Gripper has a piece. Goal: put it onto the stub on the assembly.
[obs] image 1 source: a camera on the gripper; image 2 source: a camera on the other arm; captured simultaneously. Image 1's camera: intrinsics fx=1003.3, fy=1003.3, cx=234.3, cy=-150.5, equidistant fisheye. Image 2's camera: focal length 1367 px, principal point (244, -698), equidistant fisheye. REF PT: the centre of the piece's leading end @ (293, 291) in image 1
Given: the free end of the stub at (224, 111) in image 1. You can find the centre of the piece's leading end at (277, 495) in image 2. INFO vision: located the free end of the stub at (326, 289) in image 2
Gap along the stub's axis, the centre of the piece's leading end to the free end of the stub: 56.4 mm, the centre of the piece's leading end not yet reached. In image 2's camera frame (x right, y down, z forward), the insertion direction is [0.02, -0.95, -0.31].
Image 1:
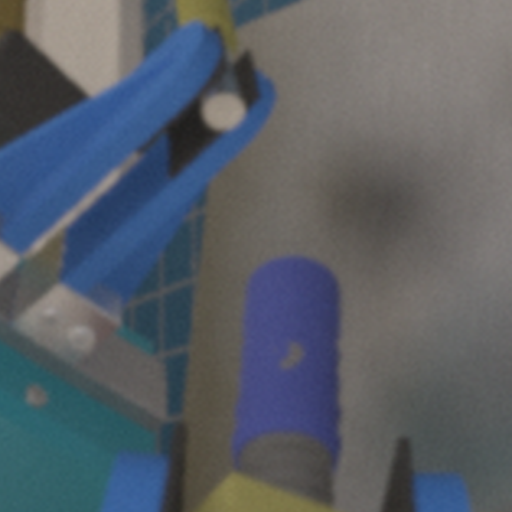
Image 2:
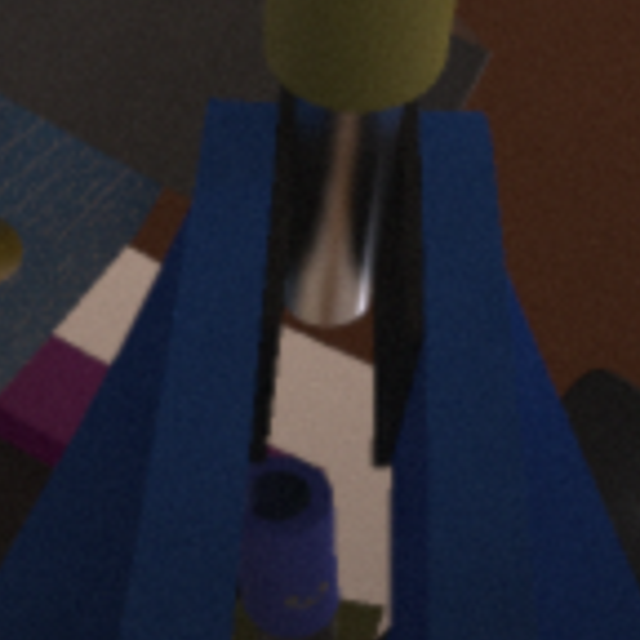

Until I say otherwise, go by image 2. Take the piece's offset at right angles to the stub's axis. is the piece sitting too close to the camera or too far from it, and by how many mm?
too far from the camera, 3.4 mm
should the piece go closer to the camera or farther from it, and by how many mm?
closer to the camera, 3.4 mm
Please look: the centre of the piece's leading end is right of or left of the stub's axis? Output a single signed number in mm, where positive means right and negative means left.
-2.2
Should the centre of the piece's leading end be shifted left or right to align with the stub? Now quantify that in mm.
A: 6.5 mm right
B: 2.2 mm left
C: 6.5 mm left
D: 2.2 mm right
D
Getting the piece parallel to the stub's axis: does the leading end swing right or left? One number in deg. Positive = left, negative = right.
-6.5
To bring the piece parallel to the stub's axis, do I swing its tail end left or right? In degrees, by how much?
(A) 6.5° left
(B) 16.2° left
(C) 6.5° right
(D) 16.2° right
A
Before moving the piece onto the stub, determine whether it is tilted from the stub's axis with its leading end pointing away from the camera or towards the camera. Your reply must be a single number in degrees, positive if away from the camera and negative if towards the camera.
+7.8
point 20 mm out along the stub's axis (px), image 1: (235, 166)
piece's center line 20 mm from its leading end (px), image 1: (289, 394)
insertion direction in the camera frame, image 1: [-0.10, -0.21, 0.97]
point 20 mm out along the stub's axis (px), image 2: (312, 392)
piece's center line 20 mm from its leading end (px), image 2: (287, 568)
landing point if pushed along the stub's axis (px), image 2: (302, 254)
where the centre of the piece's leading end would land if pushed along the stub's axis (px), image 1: (245, 105)
